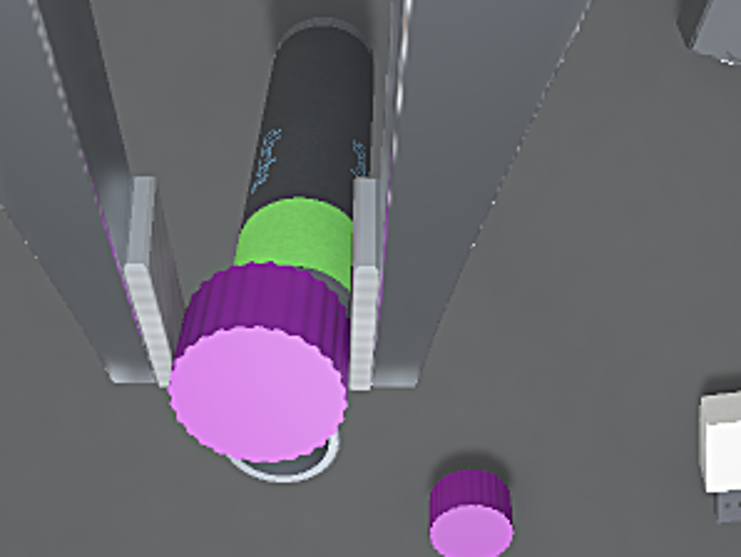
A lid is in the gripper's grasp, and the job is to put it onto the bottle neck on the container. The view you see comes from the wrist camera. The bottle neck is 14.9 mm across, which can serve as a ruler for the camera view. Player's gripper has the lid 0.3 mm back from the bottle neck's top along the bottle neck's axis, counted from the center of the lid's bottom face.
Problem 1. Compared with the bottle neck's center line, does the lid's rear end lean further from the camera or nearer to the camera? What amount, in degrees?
0 degrees
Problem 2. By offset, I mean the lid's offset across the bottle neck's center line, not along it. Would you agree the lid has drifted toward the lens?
Yes
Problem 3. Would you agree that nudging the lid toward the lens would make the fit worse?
Yes
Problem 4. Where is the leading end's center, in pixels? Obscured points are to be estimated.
[267, 330]
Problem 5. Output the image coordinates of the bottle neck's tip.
[279, 440]
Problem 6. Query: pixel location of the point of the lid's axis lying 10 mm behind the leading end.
[258, 387]
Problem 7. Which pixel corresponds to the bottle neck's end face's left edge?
[219, 432]
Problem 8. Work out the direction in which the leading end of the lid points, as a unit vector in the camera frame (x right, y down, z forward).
[0.05, -0.64, 0.77]
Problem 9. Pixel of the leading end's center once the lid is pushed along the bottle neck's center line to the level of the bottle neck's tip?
[267, 329]
